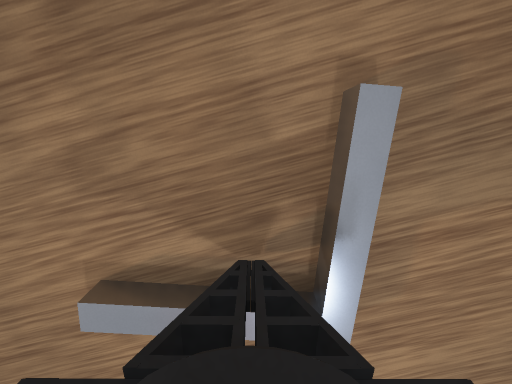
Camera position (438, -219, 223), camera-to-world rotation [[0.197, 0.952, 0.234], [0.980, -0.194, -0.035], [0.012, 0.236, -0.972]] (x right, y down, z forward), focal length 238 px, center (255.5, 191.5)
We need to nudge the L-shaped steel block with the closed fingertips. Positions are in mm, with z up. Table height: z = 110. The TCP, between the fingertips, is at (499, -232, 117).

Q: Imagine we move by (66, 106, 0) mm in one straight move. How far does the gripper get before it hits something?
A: About 25 mm
